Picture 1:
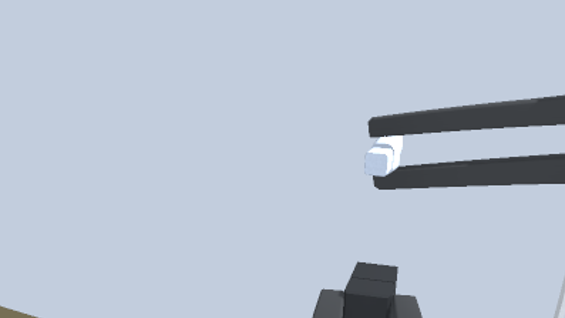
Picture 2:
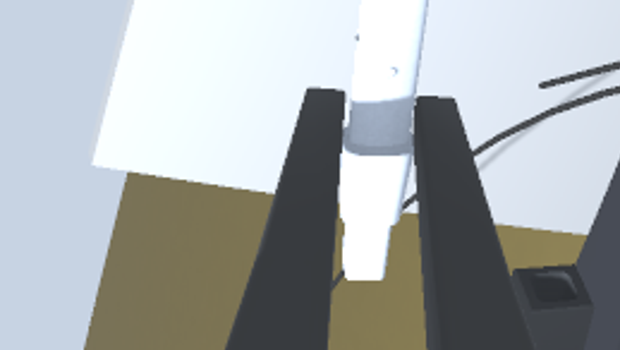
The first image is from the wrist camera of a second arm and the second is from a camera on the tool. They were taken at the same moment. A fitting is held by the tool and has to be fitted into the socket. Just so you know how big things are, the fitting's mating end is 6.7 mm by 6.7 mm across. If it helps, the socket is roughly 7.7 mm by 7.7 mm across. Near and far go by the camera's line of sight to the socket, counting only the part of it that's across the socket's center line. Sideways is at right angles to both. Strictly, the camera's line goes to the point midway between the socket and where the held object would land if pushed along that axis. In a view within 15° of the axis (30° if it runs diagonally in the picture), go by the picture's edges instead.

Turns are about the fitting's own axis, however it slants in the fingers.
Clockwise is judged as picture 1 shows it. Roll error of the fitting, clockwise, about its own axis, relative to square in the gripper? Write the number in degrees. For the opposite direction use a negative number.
10
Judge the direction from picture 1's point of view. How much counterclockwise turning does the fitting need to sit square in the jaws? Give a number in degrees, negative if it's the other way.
10
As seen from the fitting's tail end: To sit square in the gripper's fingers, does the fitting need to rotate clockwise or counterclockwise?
clockwise
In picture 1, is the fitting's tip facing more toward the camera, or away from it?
toward
